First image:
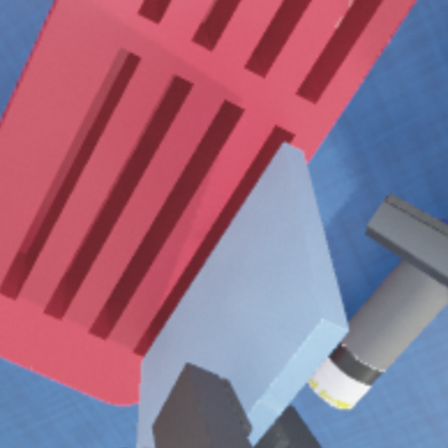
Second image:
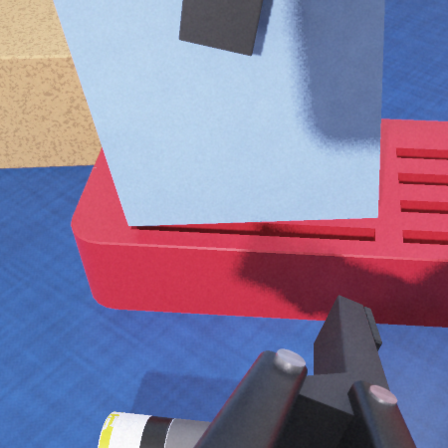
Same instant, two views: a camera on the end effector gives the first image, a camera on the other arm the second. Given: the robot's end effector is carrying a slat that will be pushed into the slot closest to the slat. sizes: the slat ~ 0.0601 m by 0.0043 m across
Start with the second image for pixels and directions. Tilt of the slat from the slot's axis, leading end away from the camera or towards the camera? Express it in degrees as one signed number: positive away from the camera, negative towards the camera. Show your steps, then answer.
If it were straight, the slat would be seen about 49° from end-on
It's seen about 50° from end-on
Its tail end leans 50 - 49 = 1° away from the camera, so its leading end points towards the camera
Answer: -1
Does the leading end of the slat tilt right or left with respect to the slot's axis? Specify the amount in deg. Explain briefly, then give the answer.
Leading end at (251, 216)
30 mm back along its center line: (235, 106)
If it were straight, that would be at (247, 107)
The difference has a component of 12.5 px left
At about 4.81 px/mm, that's 12.5 / 4.81 = 2.6 mm
Its tail end leans asin(2.6 / 30) = 5° that way, so its leading end points right
Answer: right, 5°
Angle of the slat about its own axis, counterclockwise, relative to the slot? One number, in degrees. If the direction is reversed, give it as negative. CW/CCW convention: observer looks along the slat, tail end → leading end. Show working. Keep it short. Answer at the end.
Across its leading end, its midline runs from (130, 221) to (377, 212)
Matched to the slot, that would run from (131, 219) to (377, 214)
So it's rolled about 1° counterclockwise
Answer: 1
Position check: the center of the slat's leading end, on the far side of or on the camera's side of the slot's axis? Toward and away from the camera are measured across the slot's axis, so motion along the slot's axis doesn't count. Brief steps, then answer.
The second image: leading end at (251, 216), slot at (252, 228)
The first image: leading end at (214, 265), slot at (207, 252)
Let g be the gap along the axis, d the offset away from the second image's camera, and s the offset to the right in the second image
s ≈ -0.2 mm
In the second image it looks 2.9 mm out along the axis: 0.74 g + 0.67 d = 2.9
In the first image it looks 3.1 mm out along the axis: 0.45 g - 0.46 d - 0.76 s = 3.1
Solving: g = 5.2 mm, d = -1.4 mm
Answer: camera's side
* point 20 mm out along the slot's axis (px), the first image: (214, 297)
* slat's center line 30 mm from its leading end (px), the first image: (219, 351)
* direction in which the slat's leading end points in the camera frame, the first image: [0.13, -0.59, 0.80]
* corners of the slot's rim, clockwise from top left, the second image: (134, 216), (375, 228), (375, 241), (130, 229)
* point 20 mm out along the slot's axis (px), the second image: (250, 162)
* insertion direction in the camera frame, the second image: [0.00, 0.67, 0.74]
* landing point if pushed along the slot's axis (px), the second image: (252, 232)
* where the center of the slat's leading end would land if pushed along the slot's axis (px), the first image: (213, 254)
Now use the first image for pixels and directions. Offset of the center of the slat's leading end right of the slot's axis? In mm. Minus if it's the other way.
1.1
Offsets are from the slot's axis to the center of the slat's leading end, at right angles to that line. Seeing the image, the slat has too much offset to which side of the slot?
The right
